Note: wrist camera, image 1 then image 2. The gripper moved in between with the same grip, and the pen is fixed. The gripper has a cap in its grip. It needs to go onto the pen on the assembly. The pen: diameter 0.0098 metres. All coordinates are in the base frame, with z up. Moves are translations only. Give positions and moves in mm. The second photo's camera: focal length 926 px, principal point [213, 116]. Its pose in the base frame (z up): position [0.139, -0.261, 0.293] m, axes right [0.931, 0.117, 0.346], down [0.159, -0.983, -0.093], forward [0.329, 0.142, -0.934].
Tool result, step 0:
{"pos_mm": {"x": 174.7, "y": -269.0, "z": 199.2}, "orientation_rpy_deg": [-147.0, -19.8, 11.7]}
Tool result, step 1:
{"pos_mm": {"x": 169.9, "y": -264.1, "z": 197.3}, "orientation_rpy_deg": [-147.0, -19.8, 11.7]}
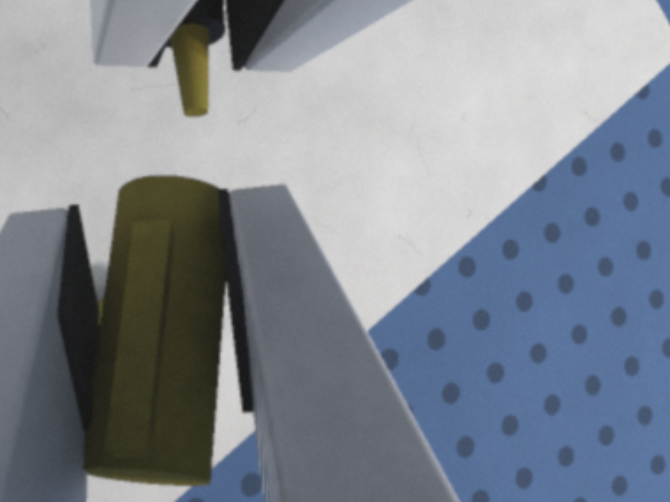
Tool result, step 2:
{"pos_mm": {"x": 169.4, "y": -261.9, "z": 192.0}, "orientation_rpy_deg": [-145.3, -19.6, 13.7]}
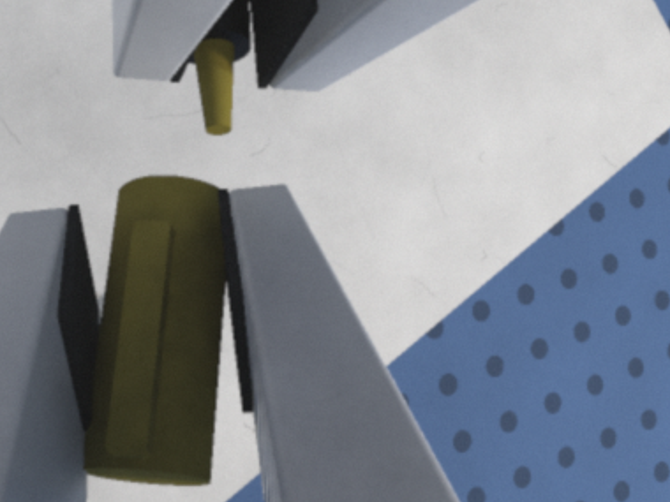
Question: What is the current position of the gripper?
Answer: {"x": 169.4, "y": -261.9, "z": 192.0}
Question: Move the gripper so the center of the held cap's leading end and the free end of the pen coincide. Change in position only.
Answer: {"x": 2.2, "y": 7.7, "z": 5.7}
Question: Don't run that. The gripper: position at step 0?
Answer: {"x": 174.7, "y": -269.0, "z": 199.2}
